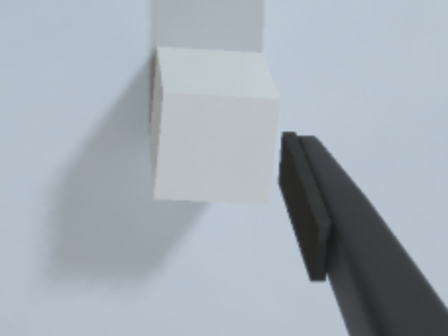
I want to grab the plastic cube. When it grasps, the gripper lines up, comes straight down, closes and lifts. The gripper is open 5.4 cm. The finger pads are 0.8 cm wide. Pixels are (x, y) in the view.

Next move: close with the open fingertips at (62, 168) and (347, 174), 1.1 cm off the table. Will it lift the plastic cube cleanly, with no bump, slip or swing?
Yes.
